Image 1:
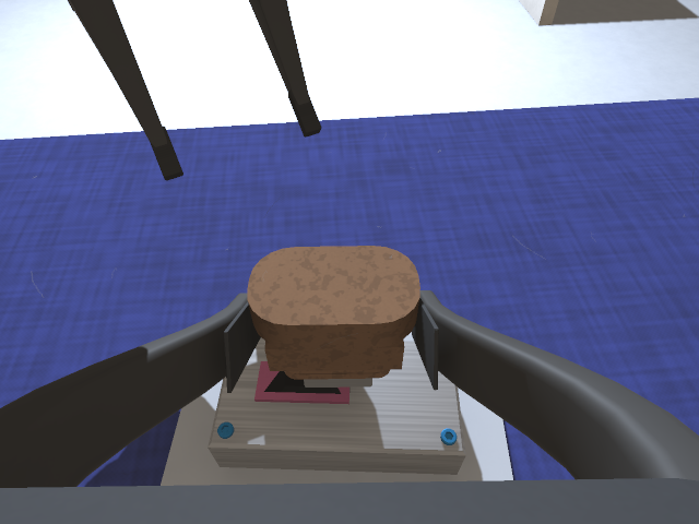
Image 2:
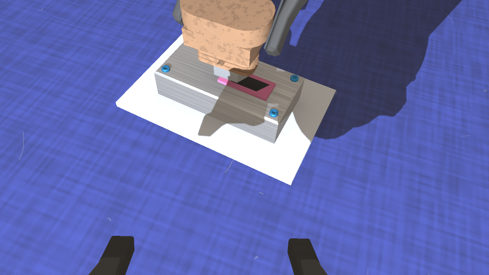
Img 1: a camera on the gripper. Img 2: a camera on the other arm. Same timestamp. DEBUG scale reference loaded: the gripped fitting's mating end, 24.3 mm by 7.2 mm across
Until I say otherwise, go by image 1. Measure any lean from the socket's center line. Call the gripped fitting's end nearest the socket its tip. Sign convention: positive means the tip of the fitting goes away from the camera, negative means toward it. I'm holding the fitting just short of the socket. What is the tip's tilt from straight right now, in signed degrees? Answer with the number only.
-3
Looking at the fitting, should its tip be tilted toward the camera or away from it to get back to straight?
away
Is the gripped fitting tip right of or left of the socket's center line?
Right
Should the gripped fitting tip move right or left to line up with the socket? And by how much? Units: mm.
Left, 12.8 mm
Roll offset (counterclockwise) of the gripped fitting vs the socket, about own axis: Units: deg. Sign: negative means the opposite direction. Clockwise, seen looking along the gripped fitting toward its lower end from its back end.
3
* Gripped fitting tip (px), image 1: (338, 378)
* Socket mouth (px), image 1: (303, 381)
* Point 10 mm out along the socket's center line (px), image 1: (301, 367)
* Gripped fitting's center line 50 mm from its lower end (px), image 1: (334, 289)
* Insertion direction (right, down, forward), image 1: [0.01, 0.66, 0.75]
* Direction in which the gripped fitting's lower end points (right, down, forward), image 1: [0.01, 0.70, 0.71]
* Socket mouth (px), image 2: (246, 81)
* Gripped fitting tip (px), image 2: (228, 75)
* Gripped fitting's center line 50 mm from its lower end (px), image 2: (227, 9)
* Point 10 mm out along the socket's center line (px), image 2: (247, 69)
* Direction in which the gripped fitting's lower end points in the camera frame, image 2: [-0.02, 0.55, 0.84]
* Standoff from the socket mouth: 0.4 mm
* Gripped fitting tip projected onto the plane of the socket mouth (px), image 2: (228, 75)
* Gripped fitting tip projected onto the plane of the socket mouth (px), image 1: (338, 379)
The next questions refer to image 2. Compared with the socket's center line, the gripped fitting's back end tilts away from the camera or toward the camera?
Toward
